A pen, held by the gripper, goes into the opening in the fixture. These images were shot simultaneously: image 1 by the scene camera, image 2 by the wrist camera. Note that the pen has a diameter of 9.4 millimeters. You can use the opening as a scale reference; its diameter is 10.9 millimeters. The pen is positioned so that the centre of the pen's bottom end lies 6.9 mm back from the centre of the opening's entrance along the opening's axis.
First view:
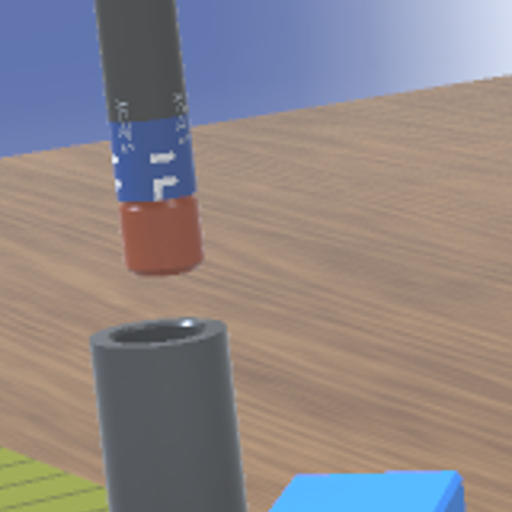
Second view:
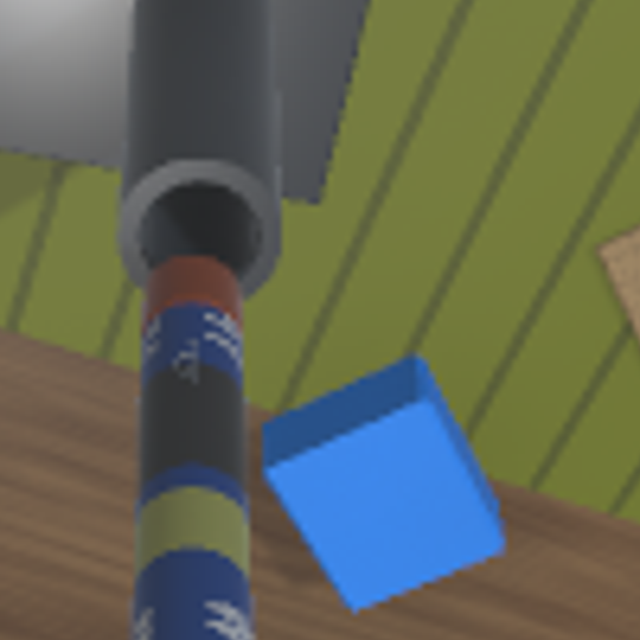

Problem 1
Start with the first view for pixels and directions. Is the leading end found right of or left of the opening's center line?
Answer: right

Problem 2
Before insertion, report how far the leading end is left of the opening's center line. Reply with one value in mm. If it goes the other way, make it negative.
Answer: -1.8
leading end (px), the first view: [165, 270]
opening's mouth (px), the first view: [157, 332]
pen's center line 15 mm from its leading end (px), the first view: [151, 143]
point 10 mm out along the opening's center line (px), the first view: [148, 248]
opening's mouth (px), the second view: [199, 238]
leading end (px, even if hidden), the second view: [192, 294]
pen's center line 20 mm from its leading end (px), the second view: [192, 419]
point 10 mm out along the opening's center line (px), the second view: [198, 294]
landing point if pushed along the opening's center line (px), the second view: [192, 255]
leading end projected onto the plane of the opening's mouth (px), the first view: [172, 329]
